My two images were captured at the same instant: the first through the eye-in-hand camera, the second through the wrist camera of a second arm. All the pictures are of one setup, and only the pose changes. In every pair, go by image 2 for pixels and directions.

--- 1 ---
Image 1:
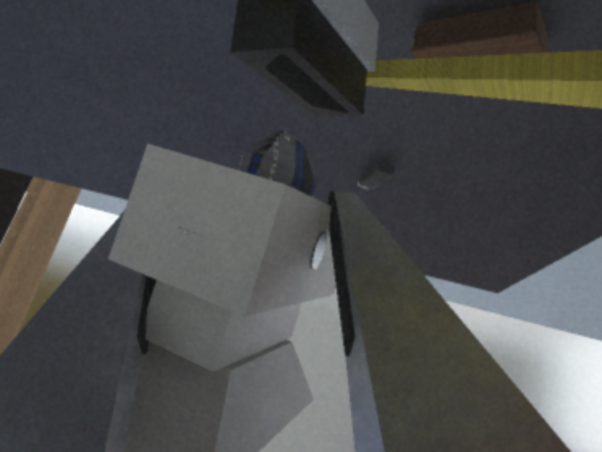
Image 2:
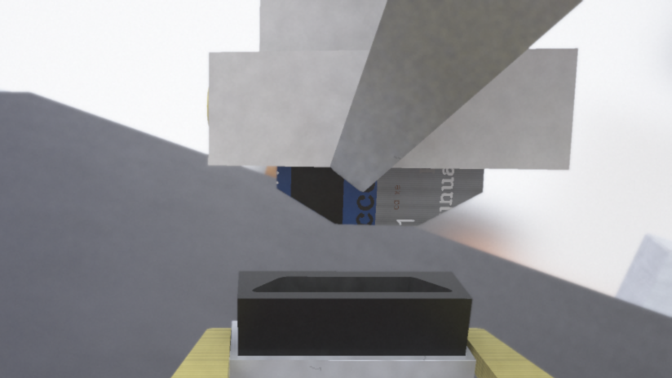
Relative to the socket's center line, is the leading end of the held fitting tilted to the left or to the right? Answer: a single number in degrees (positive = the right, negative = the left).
2
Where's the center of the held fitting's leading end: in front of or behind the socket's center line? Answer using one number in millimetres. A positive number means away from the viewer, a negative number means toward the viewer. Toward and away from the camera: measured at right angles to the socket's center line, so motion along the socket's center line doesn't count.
1
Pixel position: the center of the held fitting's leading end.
(375, 224)
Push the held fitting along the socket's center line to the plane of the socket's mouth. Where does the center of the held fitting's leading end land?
(371, 282)

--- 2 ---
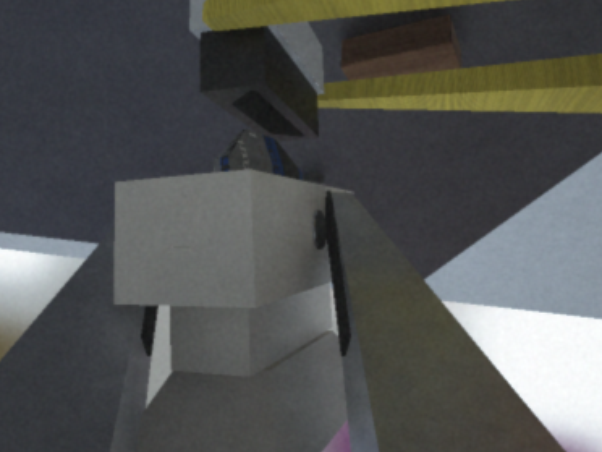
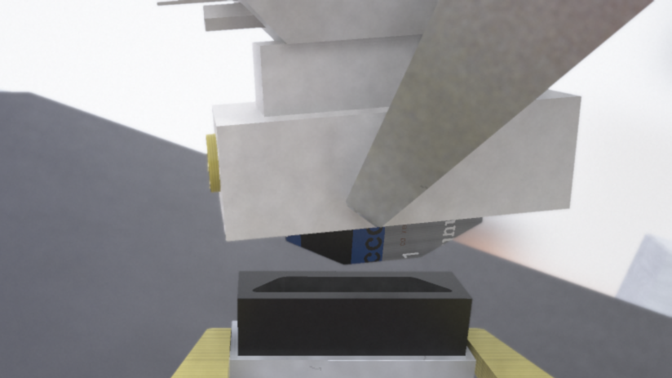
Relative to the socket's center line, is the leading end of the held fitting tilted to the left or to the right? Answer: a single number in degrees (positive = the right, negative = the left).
4
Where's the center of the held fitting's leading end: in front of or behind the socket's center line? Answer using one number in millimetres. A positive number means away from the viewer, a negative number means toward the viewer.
2
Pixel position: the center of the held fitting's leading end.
(380, 258)
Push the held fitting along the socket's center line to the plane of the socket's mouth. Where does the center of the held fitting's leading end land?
(378, 282)

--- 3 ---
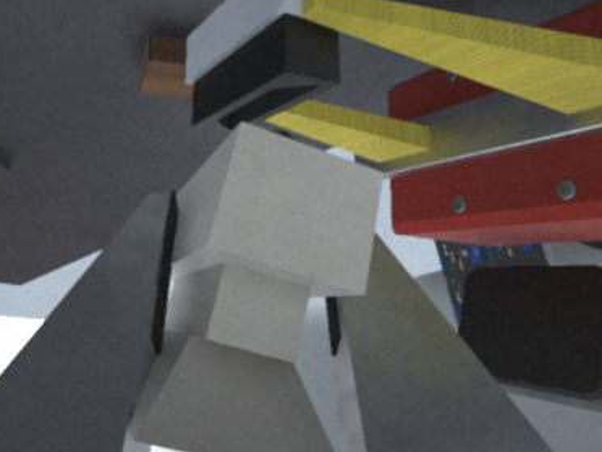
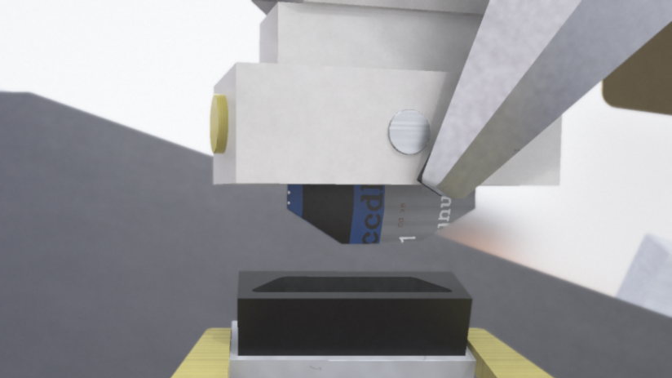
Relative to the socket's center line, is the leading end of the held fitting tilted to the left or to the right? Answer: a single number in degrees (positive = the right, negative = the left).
3
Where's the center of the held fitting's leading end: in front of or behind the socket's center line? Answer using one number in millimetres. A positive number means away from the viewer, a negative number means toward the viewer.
1
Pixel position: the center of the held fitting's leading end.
(377, 243)
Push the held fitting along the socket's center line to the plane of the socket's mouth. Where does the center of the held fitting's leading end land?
(374, 283)

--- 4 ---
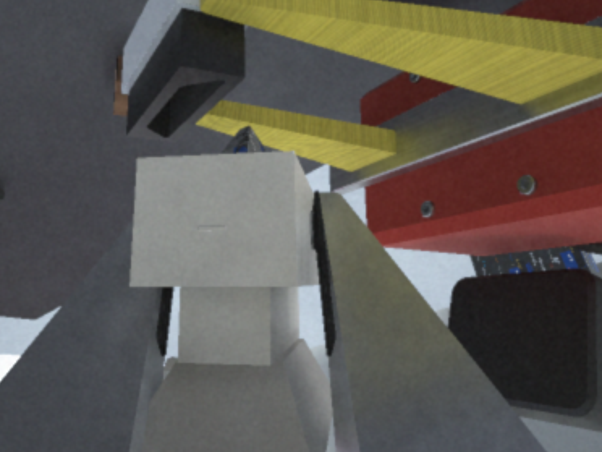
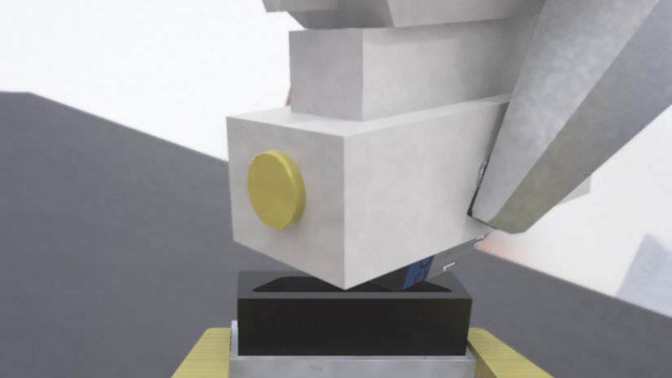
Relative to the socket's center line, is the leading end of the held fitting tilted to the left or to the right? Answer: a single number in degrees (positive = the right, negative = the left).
3
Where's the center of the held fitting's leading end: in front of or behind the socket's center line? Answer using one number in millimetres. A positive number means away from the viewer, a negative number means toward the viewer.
-10
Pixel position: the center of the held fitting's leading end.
(420, 276)
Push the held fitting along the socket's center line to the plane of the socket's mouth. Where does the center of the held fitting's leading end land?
(417, 314)

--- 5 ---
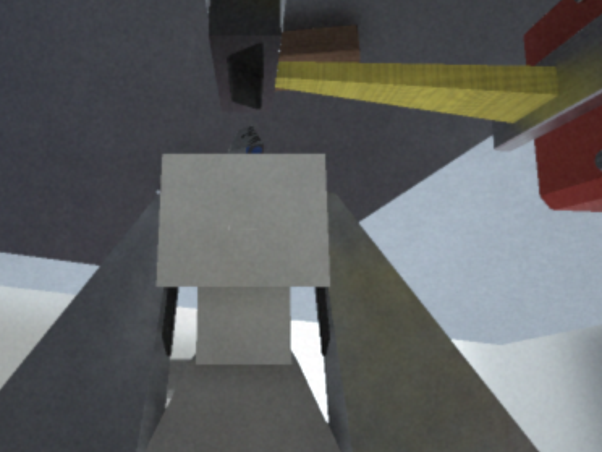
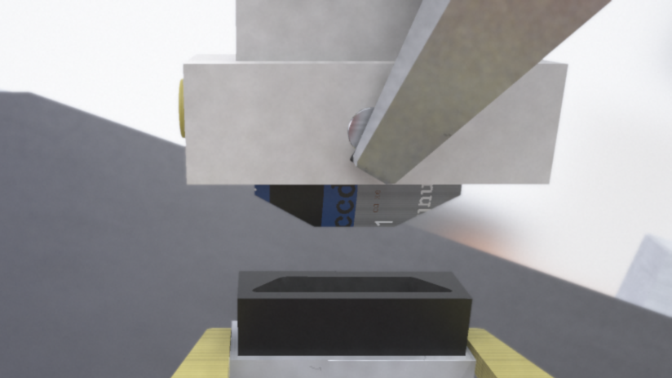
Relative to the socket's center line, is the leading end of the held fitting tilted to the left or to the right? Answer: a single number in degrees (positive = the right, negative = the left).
0
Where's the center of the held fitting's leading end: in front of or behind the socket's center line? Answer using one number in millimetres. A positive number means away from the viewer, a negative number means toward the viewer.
0
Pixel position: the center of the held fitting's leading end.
(353, 224)
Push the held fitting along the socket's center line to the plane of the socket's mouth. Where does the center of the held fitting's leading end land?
(349, 284)
